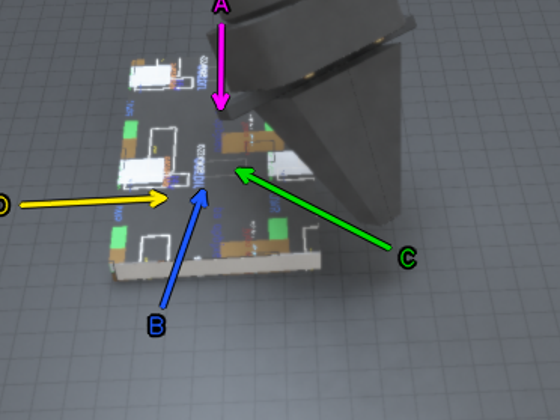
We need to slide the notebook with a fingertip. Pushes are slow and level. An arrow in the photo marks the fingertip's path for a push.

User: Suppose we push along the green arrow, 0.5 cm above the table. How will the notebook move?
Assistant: It slides, and turns clockwise by about 15° (seen from above).
